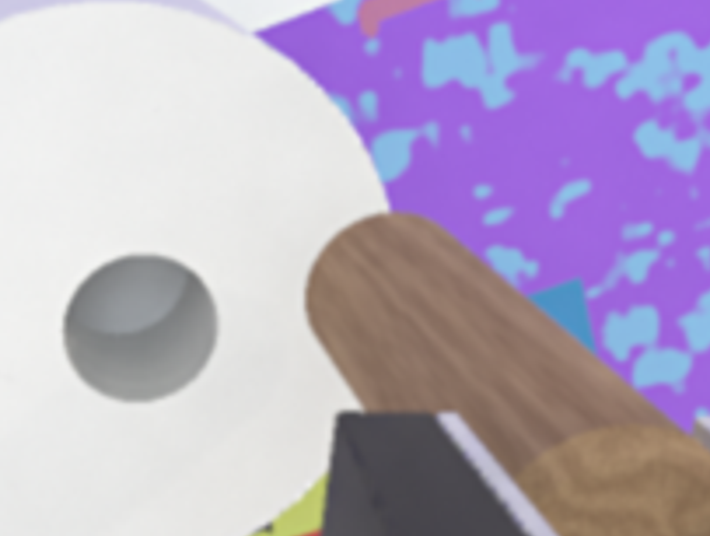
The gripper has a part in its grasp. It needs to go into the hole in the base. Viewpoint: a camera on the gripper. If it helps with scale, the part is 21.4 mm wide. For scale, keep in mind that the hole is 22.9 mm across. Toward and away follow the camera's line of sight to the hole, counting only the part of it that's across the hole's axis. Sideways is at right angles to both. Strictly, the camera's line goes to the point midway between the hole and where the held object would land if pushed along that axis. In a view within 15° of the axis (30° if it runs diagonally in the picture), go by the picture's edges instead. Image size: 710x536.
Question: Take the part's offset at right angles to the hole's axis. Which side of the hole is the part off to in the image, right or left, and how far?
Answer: Right, 31.1 mm

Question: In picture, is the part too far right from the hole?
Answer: Yes

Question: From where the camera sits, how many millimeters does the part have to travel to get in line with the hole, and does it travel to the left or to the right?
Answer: 31.1 mm, to the left
